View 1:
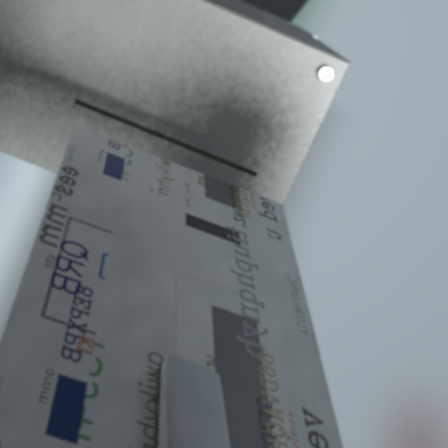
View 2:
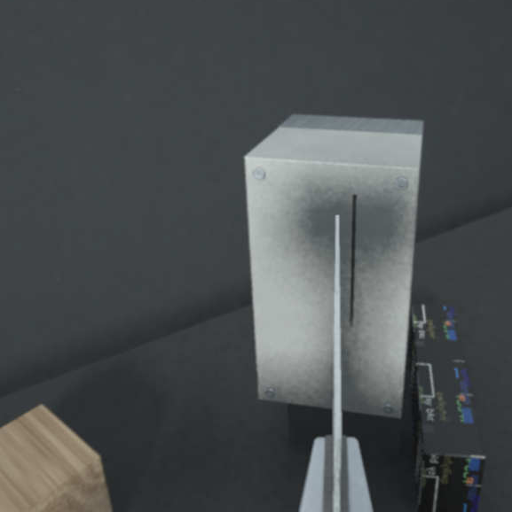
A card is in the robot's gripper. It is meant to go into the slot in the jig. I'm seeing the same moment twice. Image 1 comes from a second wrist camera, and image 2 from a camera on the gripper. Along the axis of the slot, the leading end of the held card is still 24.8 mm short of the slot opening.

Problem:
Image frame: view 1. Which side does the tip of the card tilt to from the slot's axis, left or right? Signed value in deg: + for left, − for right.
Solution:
-2
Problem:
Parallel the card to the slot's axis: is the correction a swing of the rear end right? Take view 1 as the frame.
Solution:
yes
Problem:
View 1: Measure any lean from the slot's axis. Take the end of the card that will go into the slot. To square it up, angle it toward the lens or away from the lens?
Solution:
Away from the lens
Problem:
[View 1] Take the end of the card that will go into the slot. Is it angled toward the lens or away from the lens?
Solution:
Toward the lens
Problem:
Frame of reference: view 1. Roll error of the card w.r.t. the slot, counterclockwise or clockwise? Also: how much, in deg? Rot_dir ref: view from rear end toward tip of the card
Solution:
0 deg
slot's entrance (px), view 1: x=167, y=138
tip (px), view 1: x=180, y=166
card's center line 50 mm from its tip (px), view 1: x=178, y=316
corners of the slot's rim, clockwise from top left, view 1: x=79, y=100, x=254, y=171, x=252, y=175, x=77, y=104
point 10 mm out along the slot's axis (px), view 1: x=167, y=150
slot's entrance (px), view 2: x=352, y=263
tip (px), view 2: x=336, y=294
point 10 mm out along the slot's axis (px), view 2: x=348, y=277
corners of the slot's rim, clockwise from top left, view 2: x=352, y=196, x=356, y=197, x=353, y=324, x=349, y=324
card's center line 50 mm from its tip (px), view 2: x=335, y=407
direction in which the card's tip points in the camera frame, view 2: [-0.01, -0.32, 0.95]
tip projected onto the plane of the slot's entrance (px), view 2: x=347, y=257
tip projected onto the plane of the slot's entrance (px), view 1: x=178, y=135
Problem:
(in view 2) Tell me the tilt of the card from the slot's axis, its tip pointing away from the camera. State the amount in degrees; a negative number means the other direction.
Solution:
+5
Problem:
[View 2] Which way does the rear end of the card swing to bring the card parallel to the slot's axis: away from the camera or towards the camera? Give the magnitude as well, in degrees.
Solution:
away, 5 deg
